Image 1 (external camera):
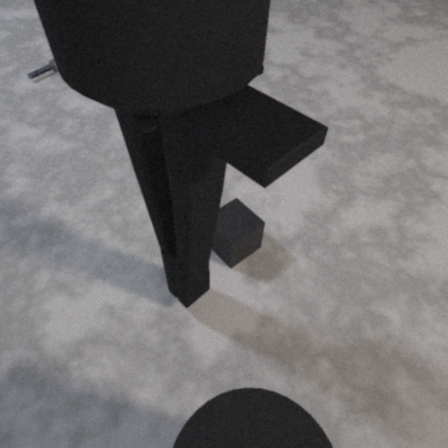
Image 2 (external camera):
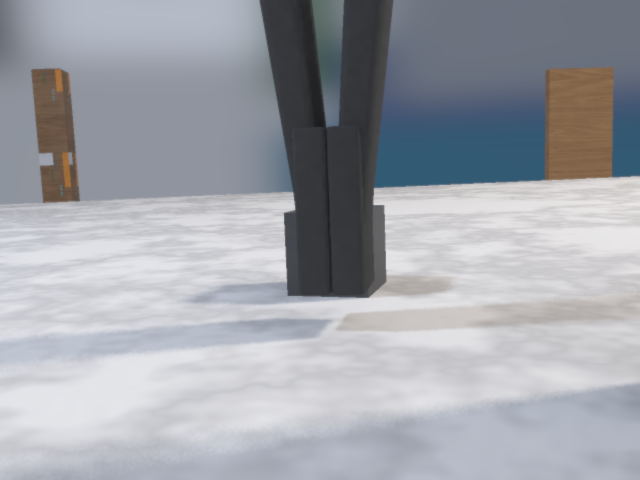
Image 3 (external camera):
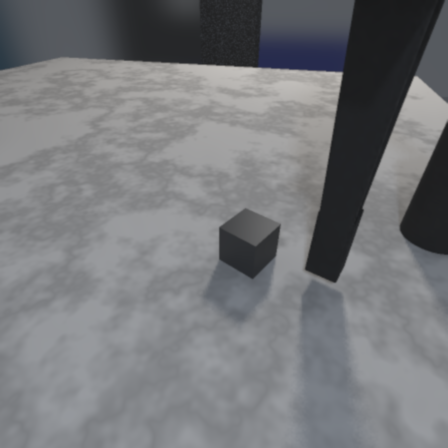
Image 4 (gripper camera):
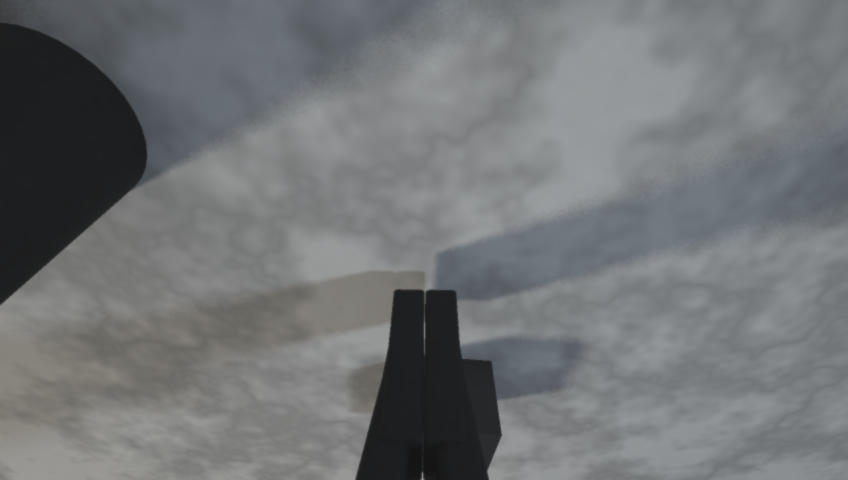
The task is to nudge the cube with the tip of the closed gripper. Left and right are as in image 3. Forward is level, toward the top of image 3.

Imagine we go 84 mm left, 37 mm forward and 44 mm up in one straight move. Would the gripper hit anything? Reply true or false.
true
